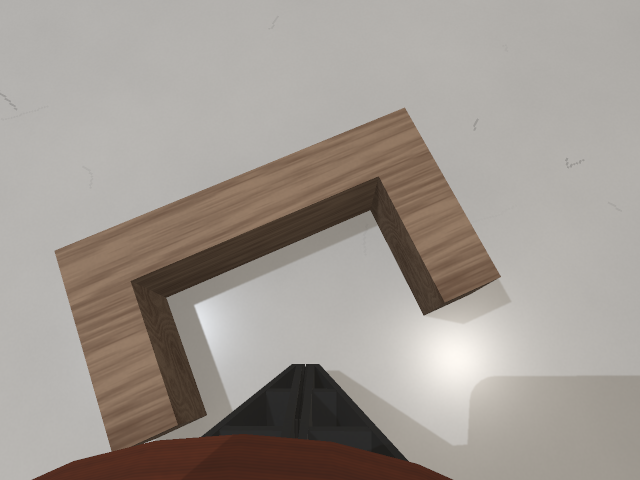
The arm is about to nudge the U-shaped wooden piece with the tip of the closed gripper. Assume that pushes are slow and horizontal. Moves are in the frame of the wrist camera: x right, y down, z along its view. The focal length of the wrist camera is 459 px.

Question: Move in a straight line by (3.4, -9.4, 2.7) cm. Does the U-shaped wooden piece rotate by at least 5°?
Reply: Yes.

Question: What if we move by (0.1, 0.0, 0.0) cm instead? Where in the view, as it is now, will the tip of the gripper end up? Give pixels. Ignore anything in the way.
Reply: (308, 394)
